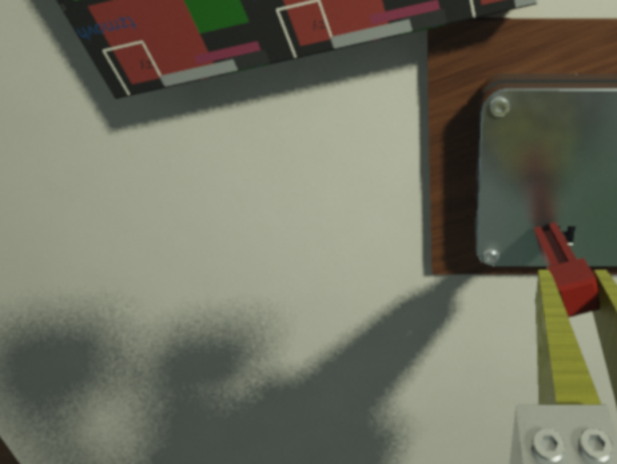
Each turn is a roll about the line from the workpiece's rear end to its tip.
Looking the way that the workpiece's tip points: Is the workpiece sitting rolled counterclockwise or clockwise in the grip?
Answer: Counterclockwise
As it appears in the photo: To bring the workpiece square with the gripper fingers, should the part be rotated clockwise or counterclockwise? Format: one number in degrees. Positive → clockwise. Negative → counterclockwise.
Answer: 16
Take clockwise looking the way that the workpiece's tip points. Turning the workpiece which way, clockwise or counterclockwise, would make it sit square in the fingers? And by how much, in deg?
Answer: 16 degrees clockwise
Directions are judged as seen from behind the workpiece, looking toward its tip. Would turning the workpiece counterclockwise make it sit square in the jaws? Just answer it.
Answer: No
